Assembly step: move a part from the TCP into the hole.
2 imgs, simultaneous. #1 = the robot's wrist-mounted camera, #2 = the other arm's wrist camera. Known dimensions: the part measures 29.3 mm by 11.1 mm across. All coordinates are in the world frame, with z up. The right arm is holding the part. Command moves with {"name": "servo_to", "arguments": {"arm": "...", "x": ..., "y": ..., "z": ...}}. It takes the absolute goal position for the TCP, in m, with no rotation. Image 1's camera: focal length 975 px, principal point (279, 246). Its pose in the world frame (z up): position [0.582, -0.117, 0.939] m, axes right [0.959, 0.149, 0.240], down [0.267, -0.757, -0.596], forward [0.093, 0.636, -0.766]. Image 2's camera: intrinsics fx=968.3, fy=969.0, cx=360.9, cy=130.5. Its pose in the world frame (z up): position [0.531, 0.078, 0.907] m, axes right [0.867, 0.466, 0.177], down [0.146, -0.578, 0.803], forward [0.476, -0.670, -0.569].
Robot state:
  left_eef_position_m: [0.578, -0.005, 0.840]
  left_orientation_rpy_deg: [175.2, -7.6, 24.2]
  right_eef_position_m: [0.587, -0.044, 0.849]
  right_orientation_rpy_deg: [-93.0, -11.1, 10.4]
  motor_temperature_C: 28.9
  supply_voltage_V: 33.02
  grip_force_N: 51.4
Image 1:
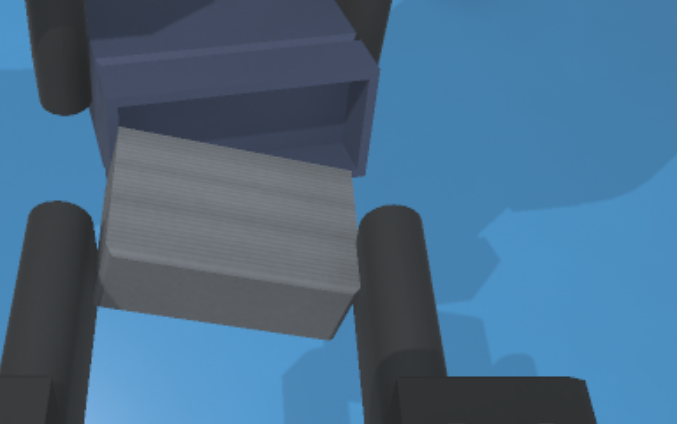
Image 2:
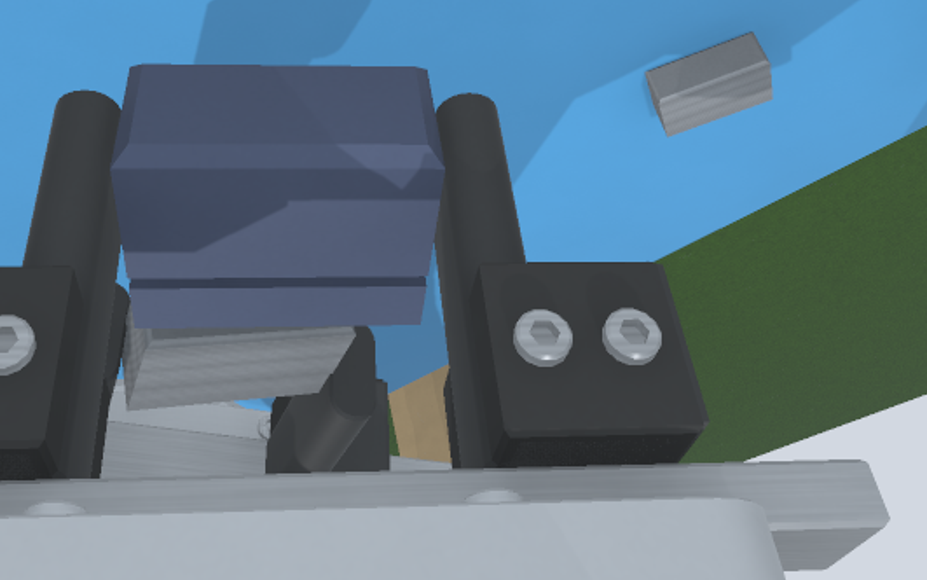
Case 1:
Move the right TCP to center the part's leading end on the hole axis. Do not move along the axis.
{"name": "servo_to", "arguments": {"arm": "right", "x": 0.591, "y": -0.042, "z": 0.850}}
